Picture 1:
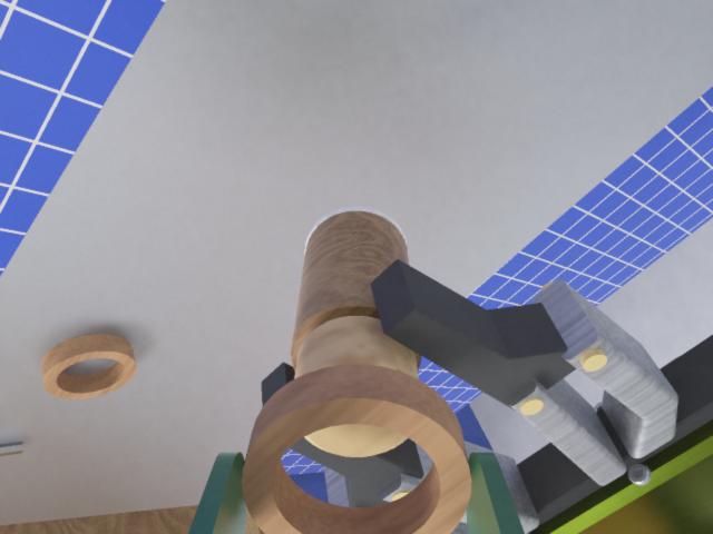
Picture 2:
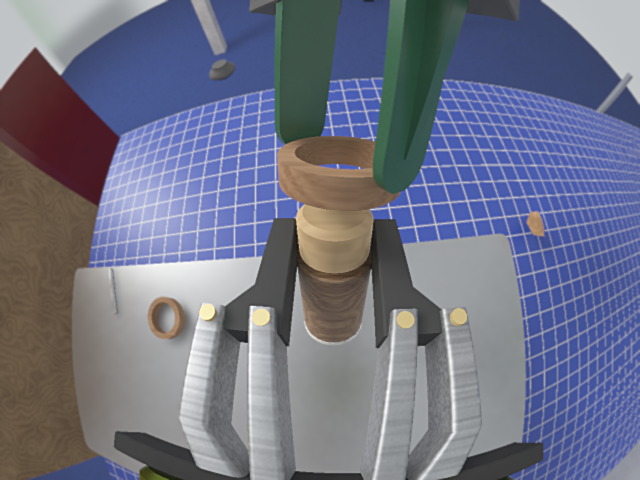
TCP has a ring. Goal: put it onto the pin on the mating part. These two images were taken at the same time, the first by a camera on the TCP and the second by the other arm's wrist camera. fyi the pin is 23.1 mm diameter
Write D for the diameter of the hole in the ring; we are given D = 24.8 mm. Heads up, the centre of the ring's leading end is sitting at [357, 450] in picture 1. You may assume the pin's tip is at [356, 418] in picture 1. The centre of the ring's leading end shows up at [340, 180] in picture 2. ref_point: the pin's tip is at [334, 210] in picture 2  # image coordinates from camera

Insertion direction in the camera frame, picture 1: [0.00, -0.50, 0.87]
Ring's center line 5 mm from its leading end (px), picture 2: [341, 163]
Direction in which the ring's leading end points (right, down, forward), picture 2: [-0.02, 0.80, 0.60]
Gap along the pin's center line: 9.4 mm
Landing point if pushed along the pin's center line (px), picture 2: [339, 208]
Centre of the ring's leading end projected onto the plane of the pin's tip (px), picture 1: [357, 409]
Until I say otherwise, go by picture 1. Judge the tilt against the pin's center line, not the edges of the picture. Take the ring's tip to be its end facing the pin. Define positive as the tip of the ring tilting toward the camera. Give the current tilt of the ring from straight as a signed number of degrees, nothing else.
-4
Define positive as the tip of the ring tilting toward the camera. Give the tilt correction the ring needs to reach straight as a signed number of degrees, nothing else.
4
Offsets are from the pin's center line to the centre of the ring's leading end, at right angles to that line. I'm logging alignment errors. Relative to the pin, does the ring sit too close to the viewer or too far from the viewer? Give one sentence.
It sits too close to the viewer.
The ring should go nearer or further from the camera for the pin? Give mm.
Further, 1.9 mm.
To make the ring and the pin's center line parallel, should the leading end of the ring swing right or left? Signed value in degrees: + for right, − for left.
-1
